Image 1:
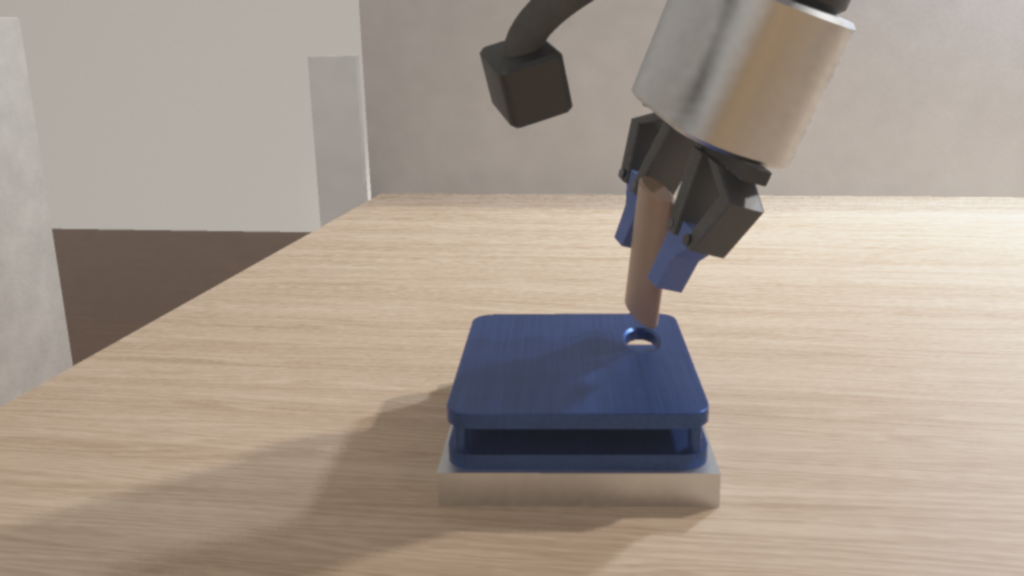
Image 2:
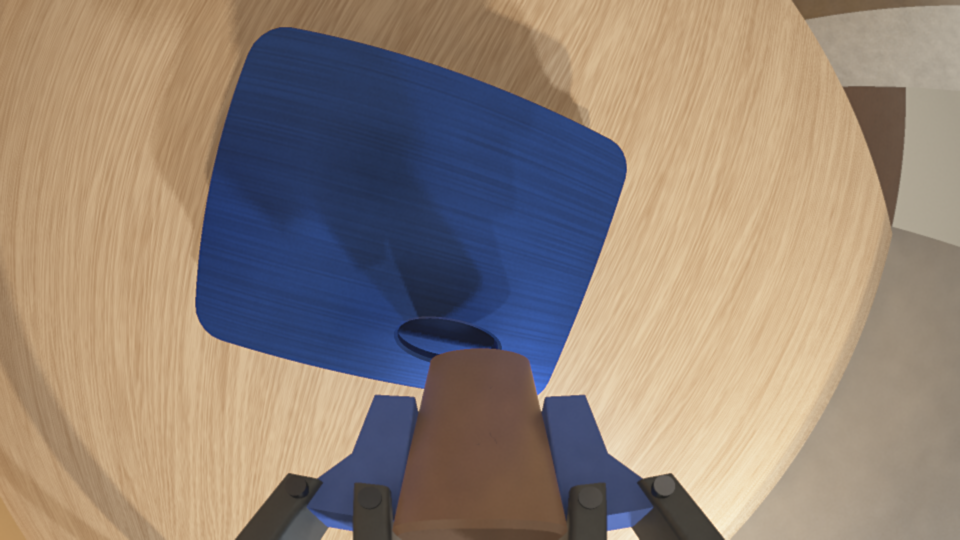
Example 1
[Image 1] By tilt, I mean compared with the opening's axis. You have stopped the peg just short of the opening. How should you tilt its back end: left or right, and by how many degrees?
Left, 6°

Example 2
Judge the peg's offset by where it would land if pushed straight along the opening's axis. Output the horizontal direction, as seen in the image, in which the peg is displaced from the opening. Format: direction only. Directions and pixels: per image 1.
left

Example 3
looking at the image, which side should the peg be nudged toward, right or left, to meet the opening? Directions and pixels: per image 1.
right

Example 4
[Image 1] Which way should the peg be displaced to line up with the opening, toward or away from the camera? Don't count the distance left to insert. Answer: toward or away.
toward

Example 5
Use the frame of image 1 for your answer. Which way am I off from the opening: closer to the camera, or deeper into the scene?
Deeper into the scene.

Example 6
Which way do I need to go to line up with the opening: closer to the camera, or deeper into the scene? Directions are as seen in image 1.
Closer to the camera.

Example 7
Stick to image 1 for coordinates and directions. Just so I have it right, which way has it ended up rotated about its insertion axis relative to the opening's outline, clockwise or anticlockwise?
Anticlockwise

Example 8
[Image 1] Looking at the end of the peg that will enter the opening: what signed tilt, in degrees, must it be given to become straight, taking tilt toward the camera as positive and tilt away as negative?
13°

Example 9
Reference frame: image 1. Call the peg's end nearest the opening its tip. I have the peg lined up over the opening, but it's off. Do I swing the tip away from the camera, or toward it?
Toward the camera.
